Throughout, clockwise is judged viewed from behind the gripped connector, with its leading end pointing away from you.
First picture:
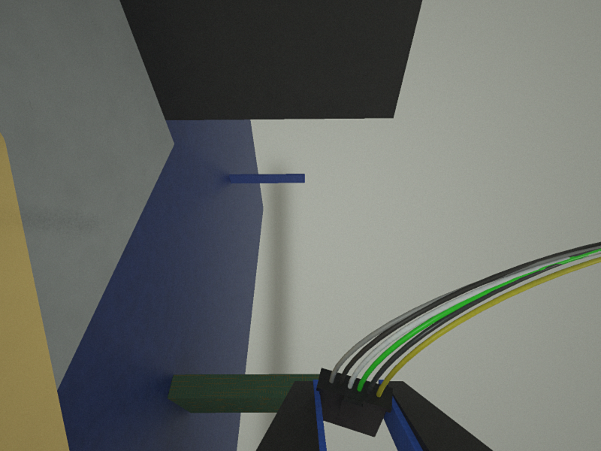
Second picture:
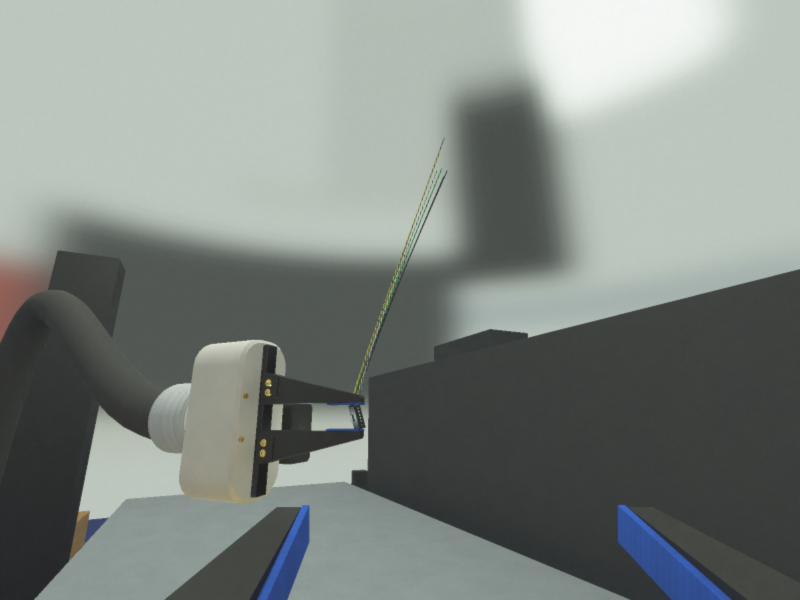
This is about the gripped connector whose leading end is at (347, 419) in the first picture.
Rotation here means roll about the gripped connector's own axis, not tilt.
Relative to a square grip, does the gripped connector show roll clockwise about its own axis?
yes
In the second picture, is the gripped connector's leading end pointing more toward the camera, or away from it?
toward
